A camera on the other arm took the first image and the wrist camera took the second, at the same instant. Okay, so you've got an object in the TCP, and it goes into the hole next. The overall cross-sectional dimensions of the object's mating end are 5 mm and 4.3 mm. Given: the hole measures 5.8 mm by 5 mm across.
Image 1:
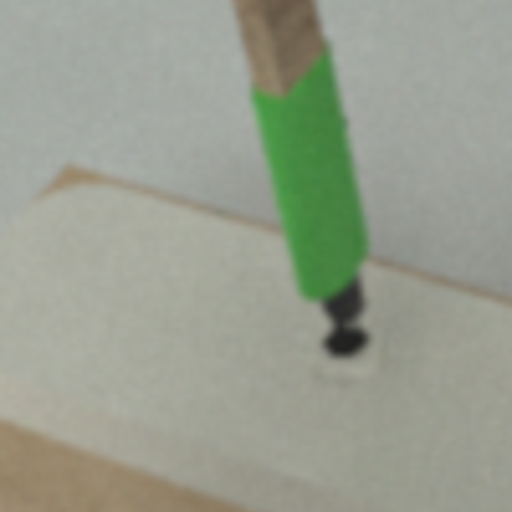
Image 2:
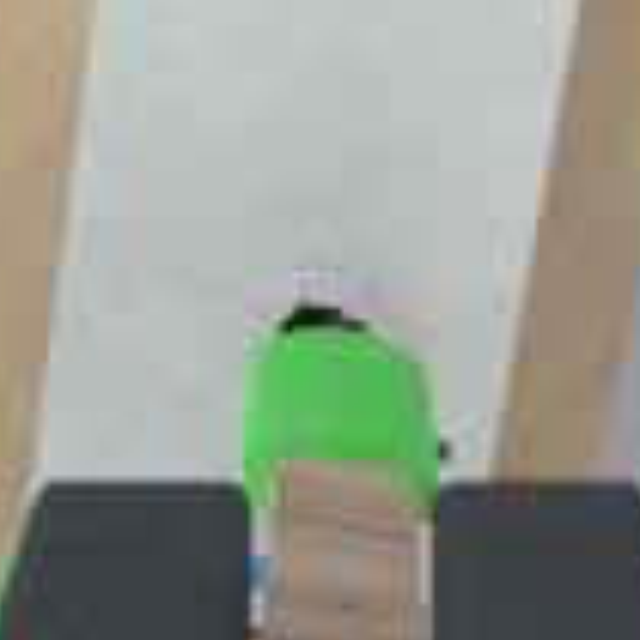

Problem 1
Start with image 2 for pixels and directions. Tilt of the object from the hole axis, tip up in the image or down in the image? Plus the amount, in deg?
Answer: 0 deg
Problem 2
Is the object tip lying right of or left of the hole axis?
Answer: right
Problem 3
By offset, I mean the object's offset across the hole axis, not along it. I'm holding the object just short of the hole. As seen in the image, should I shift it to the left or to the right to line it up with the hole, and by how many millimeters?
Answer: To the left, 1.7 mm
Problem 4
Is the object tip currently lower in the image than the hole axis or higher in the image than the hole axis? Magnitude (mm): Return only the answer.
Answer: higher, 0.3 mm
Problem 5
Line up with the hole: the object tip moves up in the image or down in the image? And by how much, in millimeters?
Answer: down, 0.3 mm
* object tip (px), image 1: [344, 310]
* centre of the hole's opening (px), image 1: [345, 341]
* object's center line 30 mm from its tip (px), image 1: [297, 100]
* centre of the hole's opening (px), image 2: [315, 341]
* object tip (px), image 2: [341, 348]
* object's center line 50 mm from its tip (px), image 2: [340, 575]
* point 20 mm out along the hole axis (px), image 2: [314, 418]
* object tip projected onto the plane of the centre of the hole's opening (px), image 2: [340, 337]
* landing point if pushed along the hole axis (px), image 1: [349, 329]
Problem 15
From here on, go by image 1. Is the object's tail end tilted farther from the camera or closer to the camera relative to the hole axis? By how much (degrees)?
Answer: 0 deg
